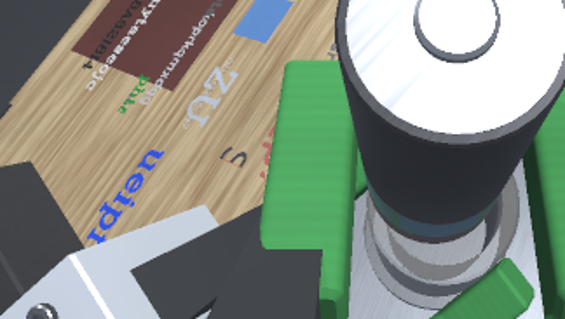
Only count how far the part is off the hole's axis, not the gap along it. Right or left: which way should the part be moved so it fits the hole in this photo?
right
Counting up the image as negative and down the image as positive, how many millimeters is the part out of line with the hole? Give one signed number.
-1 mm
